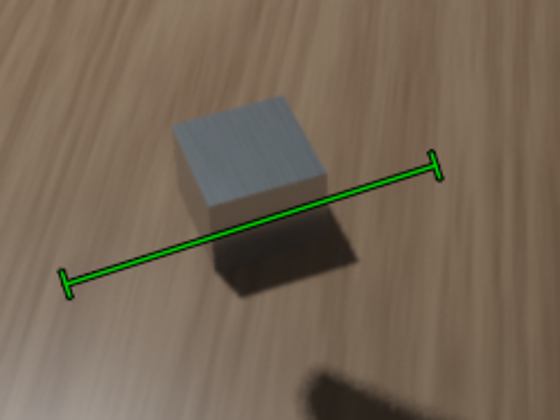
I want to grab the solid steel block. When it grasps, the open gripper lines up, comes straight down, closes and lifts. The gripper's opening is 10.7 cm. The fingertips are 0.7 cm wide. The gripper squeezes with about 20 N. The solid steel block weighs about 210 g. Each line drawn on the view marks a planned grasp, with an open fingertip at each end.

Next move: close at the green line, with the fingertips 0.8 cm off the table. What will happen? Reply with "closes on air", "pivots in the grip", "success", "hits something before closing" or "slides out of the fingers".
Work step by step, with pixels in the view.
Open fingertips: (65, 284) and (435, 165)
Way in: clear.
The fingers overlap it by 1.7 cm from their tips.
Width at the pads: 3.2 cm
Once gripped, the pads press on it head-on.
Weight: about 210 g
Center of mass: (249, 181), 1.1 cm horizontally from the middle of where it's gripped
The pads can hold that.
Answer: success
